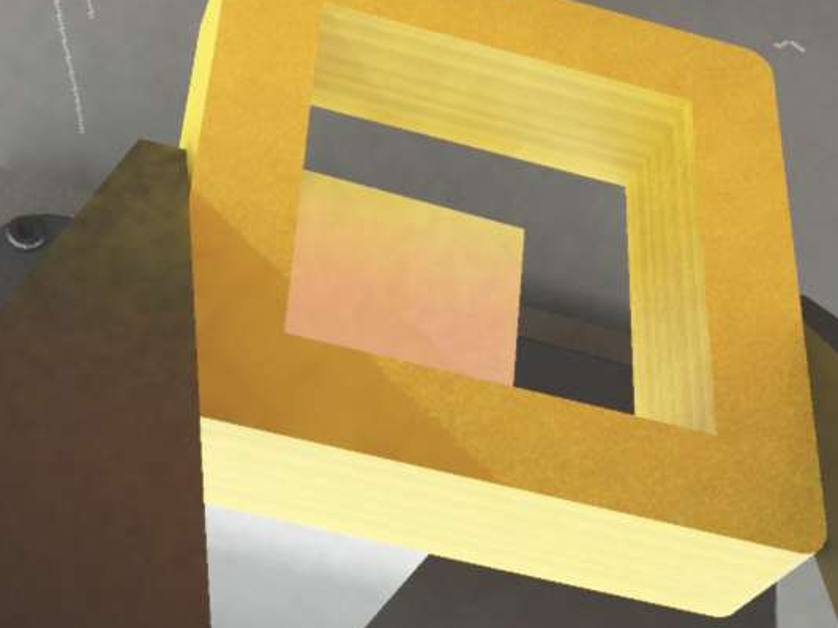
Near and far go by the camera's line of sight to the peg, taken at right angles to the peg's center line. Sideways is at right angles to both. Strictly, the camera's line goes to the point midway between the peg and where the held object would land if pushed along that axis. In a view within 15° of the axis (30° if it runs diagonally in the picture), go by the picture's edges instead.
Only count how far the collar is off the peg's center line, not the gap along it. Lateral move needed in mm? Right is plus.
-4.4 mm

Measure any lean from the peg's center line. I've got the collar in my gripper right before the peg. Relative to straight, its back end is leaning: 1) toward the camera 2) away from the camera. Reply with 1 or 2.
2

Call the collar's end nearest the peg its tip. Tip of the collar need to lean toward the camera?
No

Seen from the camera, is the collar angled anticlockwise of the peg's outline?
Yes

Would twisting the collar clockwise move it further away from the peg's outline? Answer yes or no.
No

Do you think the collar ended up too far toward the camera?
No

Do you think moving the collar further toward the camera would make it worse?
No
